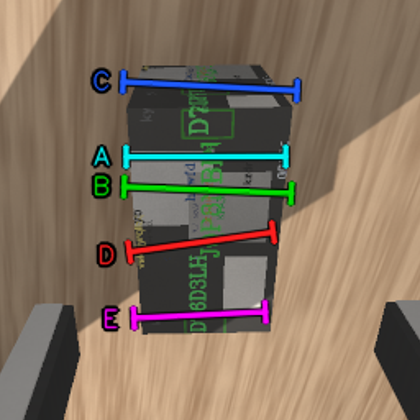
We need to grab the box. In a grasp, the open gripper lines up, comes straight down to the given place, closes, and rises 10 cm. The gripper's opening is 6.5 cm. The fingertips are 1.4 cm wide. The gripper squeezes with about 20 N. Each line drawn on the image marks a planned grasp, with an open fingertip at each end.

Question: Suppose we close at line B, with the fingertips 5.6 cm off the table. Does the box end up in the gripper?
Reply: Yes.
